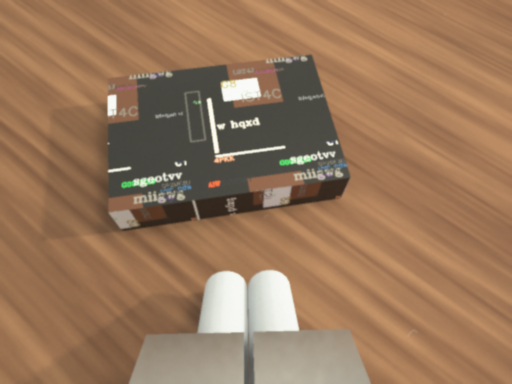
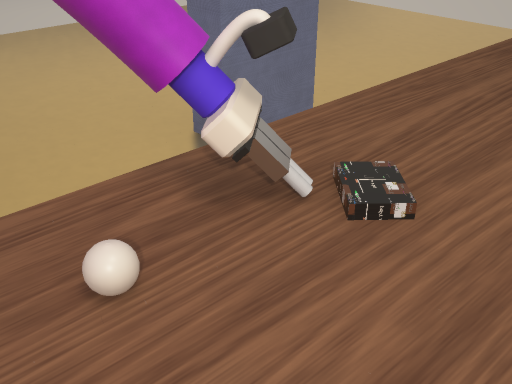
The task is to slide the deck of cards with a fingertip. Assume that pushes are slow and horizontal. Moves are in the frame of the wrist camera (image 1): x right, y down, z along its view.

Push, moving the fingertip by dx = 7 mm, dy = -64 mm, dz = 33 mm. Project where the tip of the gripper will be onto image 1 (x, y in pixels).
(265, 116)

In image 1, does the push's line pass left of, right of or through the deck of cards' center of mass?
Right of it

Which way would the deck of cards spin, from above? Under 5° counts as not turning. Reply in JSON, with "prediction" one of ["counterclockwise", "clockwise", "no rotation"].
{"prediction": "counterclockwise"}
